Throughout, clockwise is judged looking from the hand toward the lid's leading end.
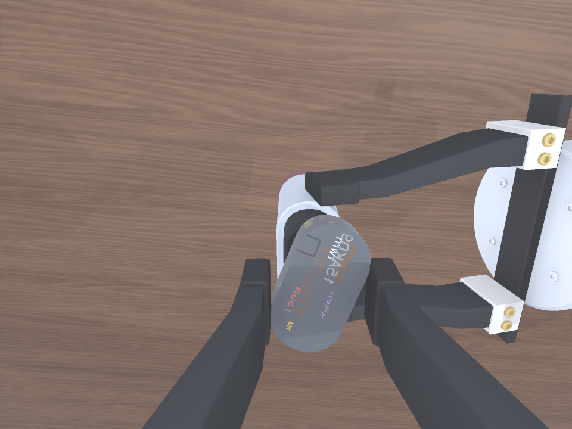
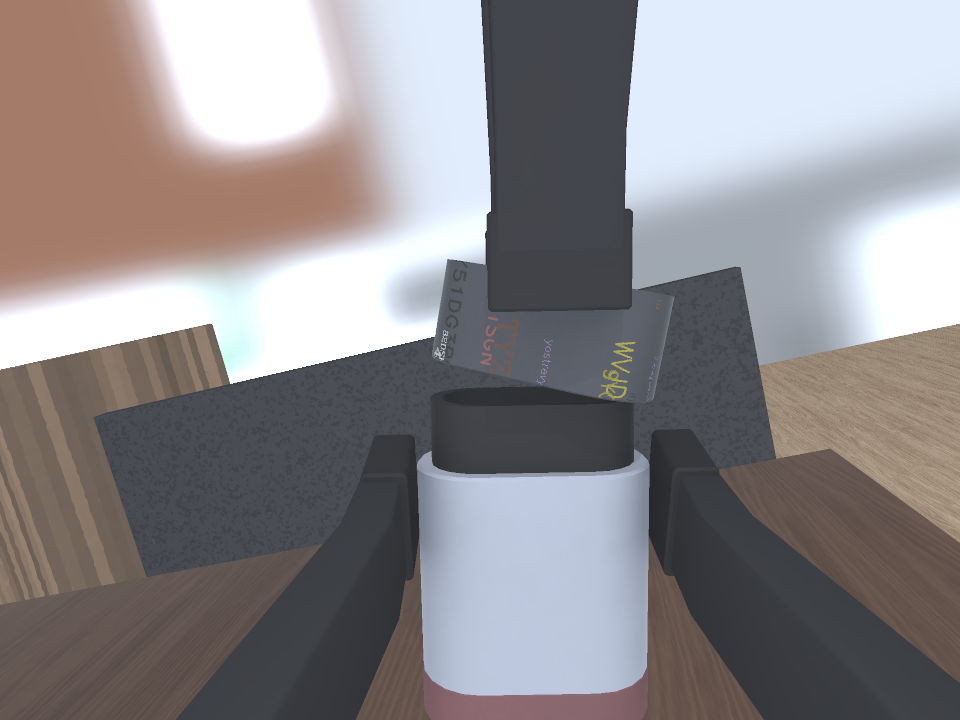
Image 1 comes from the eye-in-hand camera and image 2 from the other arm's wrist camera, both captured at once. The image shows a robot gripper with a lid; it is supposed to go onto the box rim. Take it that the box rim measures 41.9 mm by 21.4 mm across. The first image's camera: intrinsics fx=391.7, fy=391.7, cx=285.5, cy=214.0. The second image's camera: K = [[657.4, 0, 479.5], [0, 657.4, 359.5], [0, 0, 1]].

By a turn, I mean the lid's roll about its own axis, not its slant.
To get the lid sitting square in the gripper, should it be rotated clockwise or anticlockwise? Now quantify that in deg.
22.3° anticlockwise
